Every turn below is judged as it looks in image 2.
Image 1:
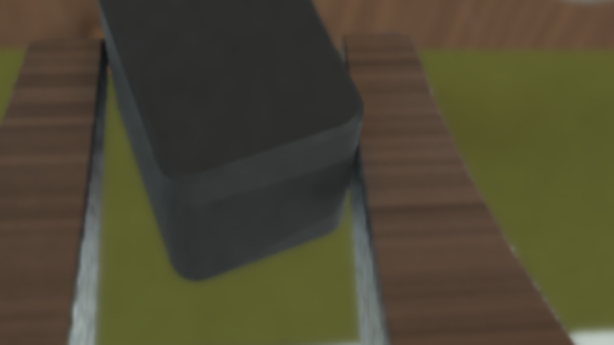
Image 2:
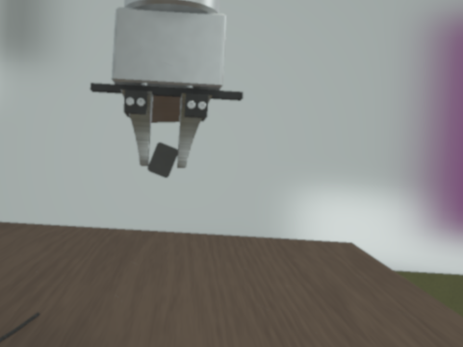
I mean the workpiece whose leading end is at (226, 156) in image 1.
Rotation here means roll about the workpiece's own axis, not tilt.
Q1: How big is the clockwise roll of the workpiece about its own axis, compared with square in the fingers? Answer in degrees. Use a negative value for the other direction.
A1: 19
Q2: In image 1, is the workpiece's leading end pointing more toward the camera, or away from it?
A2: away
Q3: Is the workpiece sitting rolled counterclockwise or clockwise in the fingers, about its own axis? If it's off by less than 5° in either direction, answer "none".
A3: clockwise
